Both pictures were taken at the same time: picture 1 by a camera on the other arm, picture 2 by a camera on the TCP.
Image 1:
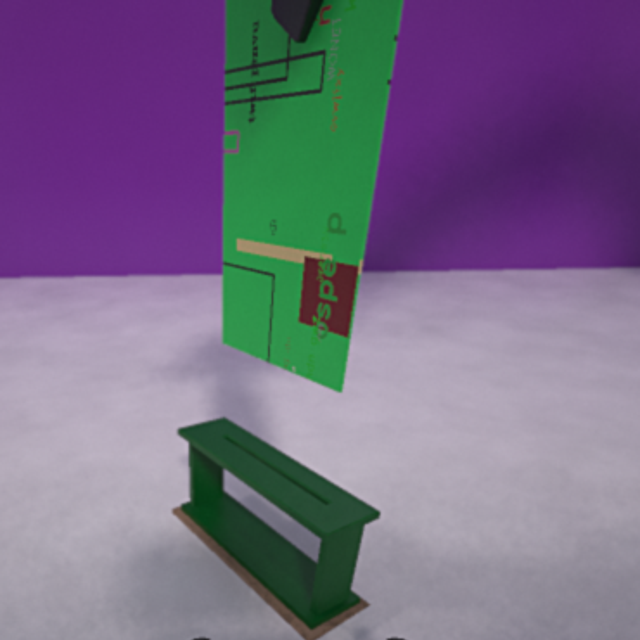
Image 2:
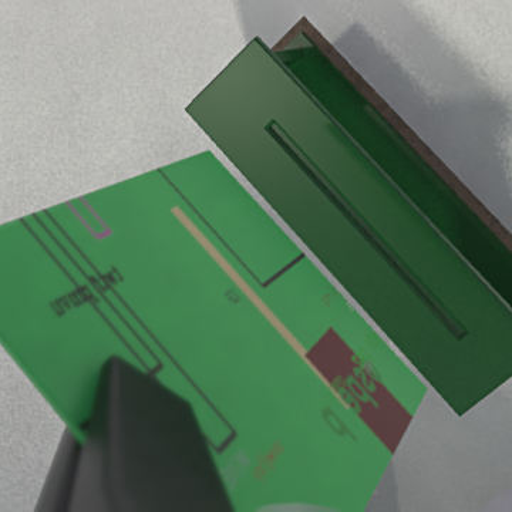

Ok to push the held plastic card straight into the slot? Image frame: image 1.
No. Move the held plastic card 1.2 mm right and 0.5 mm away from the camera. Then slide it straight in.
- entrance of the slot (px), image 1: (271, 465)
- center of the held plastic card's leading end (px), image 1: (274, 365)
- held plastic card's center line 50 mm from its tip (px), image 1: (290, 155)
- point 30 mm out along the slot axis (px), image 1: (278, 377)
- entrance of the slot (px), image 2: (363, 227)
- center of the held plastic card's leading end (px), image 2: (313, 267)
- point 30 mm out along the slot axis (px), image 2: (325, 259)
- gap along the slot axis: 33.7 mm
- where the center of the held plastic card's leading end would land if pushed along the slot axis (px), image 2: (357, 229)
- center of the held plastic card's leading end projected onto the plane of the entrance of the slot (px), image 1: (267, 466)
